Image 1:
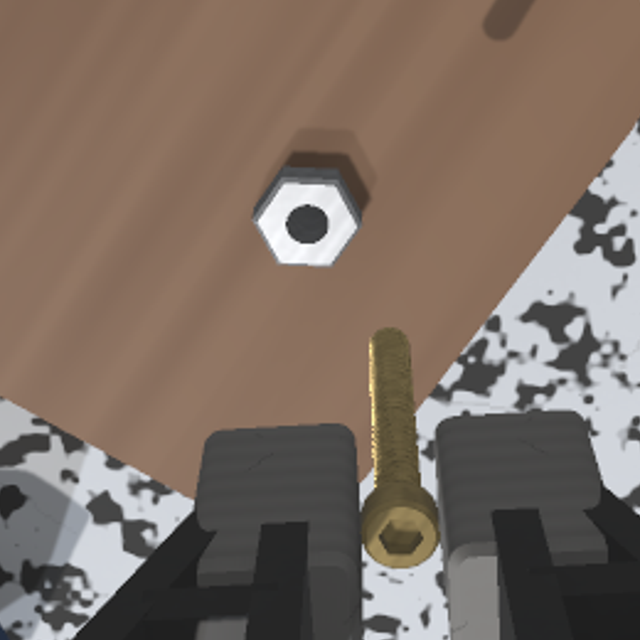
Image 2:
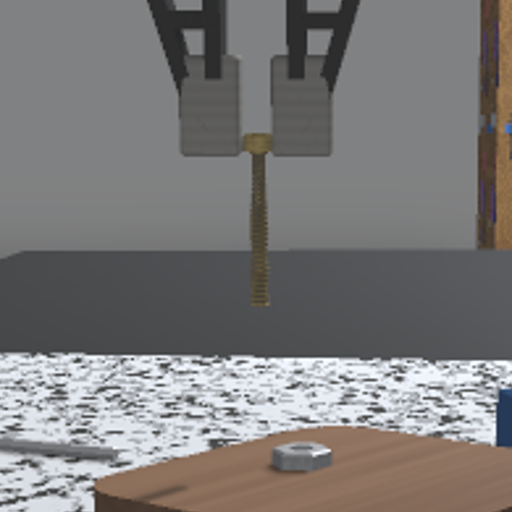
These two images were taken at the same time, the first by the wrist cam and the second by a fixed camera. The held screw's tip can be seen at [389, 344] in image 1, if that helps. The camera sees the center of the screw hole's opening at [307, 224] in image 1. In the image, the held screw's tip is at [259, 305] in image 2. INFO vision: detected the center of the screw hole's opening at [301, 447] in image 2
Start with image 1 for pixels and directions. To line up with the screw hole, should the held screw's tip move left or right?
Left
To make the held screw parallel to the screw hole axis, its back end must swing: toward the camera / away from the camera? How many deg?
3° away
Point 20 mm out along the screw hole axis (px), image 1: [305, 331]
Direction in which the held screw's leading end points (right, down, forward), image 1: [-0.02, -0.31, 0.95]
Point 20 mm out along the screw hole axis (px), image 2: [300, 323]
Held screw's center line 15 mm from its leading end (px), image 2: [258, 208]
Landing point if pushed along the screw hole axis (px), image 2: [262, 447]
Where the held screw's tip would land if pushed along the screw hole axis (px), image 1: [379, 220]
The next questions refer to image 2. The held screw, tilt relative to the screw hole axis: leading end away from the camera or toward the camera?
Away
